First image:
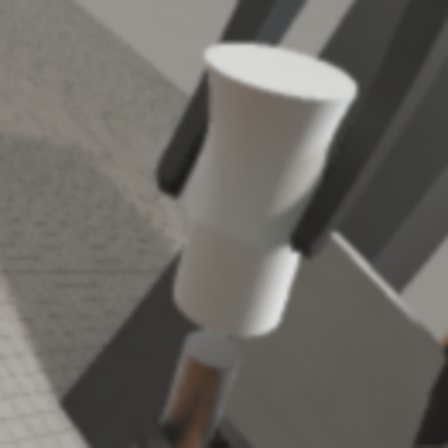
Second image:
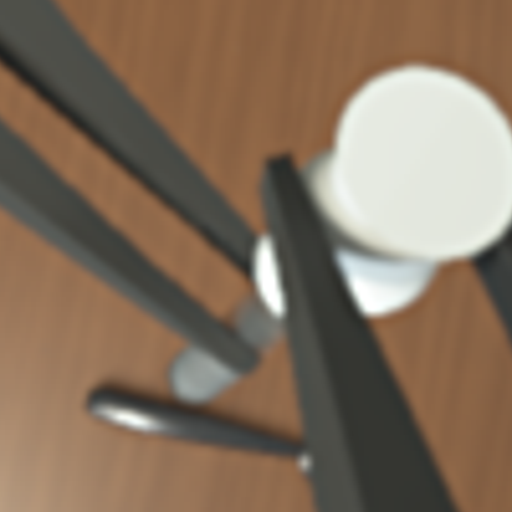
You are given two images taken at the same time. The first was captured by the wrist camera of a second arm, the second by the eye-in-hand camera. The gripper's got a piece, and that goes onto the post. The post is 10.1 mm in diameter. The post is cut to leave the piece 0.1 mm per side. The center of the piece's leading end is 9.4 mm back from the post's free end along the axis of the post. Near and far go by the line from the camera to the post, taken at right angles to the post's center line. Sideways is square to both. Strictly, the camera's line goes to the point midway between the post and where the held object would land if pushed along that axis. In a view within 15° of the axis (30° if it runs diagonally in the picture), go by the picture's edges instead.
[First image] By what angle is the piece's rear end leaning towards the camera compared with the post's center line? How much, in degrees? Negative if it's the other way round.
0

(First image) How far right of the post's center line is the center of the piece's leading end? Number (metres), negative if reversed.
0.0000
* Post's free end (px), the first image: (213, 348)
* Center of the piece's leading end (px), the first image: (226, 303)
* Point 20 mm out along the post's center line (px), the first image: (241, 247)
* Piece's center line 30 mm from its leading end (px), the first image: (268, 133)
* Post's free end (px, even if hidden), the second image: (298, 286)
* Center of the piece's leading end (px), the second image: (319, 268)
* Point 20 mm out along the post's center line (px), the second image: (344, 244)
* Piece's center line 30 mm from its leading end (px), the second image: (399, 193)
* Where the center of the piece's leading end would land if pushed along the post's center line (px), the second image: (298, 286)
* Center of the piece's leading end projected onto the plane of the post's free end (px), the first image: (213, 348)
